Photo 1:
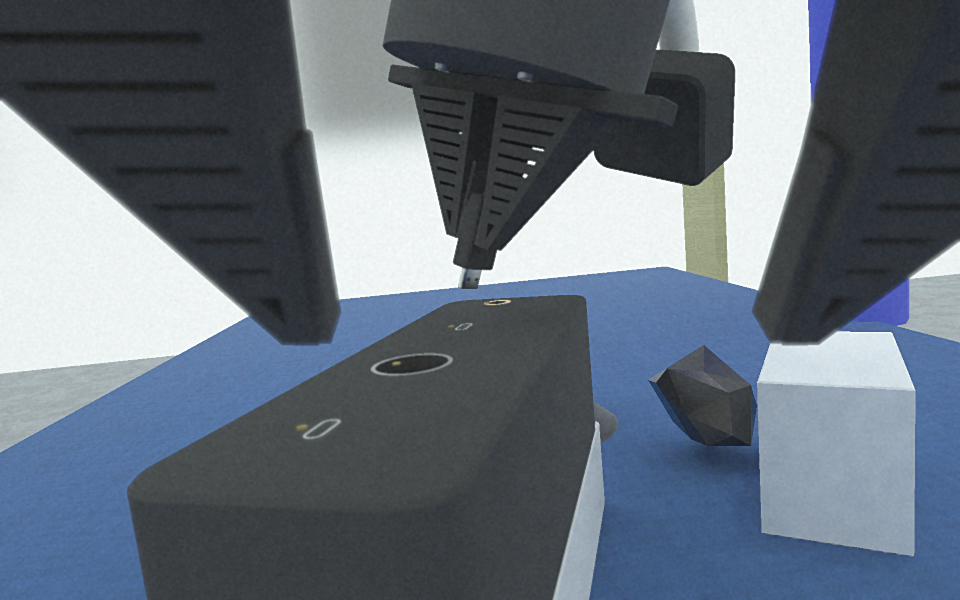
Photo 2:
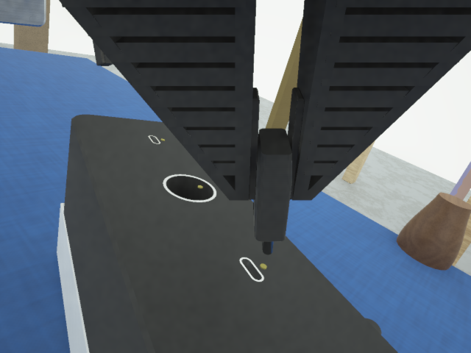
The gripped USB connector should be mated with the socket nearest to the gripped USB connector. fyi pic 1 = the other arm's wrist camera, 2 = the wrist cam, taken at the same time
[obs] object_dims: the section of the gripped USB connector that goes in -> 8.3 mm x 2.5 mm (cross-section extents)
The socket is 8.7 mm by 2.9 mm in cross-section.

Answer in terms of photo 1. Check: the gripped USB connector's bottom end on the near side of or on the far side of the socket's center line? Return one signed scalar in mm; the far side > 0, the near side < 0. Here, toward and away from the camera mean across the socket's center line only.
2.5
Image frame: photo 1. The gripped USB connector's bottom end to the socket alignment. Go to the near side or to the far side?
near side
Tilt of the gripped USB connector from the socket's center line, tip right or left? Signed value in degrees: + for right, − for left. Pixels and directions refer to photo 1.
-18
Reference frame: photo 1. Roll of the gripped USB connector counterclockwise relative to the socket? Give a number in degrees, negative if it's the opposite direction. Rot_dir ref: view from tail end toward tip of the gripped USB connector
-29
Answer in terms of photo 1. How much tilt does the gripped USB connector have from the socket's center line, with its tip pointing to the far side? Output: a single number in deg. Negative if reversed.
5
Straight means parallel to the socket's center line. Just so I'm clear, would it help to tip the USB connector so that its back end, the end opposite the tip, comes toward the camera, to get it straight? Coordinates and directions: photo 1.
No
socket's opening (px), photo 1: [463, 326]
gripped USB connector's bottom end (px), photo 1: [467, 288]
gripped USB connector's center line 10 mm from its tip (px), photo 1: [474, 258]
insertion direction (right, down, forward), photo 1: [0.09, 0.98, 0.15]
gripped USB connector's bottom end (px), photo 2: [266, 243]
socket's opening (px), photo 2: [251, 269]
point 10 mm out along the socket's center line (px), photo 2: [262, 241]
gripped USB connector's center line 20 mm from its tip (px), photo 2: [271, 180]
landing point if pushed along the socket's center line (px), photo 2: [252, 277]
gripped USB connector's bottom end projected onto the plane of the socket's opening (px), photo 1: [471, 324]
